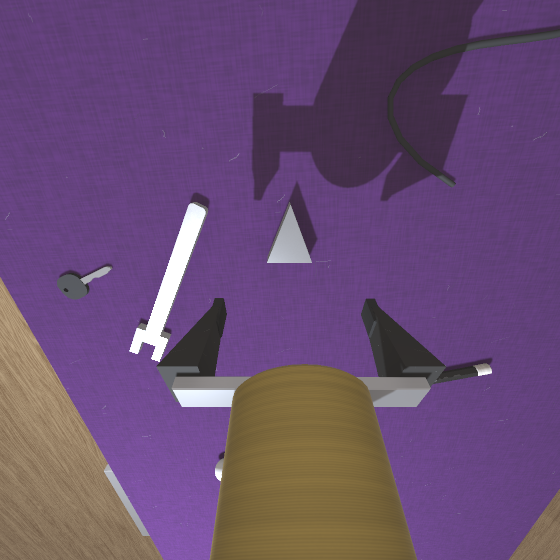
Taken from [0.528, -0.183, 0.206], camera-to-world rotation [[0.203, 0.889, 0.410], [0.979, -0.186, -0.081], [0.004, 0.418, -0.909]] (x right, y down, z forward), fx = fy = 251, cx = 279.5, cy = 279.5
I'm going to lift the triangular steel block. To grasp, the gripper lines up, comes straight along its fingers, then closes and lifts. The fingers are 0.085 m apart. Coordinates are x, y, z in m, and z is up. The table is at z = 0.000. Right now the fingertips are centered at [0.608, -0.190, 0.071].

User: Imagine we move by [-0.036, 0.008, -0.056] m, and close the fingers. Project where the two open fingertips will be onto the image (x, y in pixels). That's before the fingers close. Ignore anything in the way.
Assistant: [236, 226] and [348, 227]

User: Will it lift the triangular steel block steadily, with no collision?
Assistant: Yes
